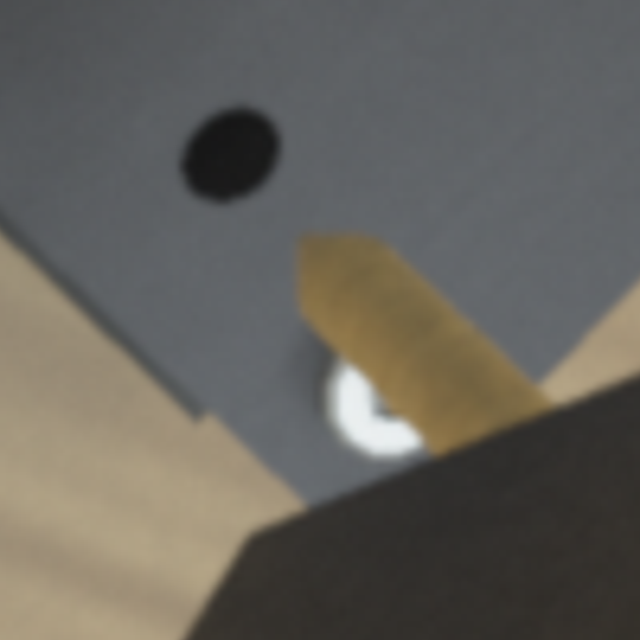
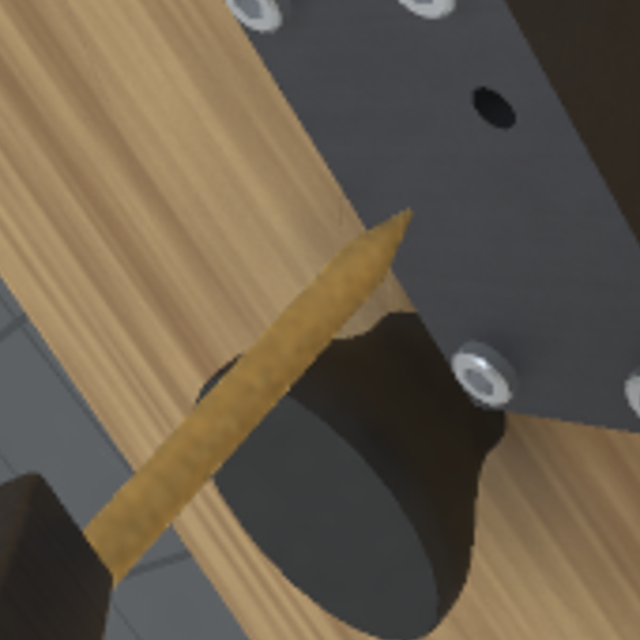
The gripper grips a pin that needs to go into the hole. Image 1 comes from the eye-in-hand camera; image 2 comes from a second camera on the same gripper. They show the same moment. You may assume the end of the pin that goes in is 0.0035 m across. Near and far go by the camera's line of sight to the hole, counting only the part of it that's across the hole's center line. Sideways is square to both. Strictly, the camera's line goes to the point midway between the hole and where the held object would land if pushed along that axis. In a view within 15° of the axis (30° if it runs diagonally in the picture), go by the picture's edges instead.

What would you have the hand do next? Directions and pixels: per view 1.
Tilt the pin's back end 2° up in the image, pivoting on its tip. Shift the pin 0.6 mm right. Then slide it straight in.

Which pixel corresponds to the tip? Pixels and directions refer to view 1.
(304, 239)

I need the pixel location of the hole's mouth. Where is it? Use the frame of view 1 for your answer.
(231, 155)

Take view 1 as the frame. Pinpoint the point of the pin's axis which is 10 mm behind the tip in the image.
(390, 325)

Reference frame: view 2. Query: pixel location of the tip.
(409, 211)

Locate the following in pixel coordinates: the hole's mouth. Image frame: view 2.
(493, 108)

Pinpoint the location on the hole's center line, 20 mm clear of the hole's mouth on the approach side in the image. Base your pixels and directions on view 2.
(326, 295)

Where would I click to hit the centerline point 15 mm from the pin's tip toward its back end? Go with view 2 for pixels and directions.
(274, 362)

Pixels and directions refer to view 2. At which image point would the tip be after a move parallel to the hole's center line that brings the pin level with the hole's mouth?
(500, 109)

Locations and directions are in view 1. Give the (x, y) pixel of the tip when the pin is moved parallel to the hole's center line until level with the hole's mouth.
(216, 165)
